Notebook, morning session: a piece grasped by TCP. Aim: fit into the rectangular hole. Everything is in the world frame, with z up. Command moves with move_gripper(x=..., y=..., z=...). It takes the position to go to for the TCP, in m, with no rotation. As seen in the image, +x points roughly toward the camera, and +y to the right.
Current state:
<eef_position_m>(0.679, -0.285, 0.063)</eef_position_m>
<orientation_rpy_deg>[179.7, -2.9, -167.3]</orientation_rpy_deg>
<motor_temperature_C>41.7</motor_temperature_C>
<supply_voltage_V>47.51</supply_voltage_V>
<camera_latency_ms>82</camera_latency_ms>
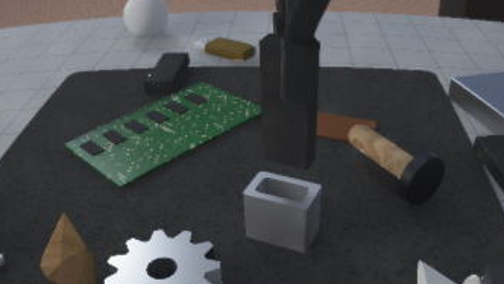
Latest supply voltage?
47.51 V
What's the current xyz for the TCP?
(0.679, -0.285, 0.063)
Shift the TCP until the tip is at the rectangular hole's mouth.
move_gripper(x=0.684, y=-0.287, z=0.052)
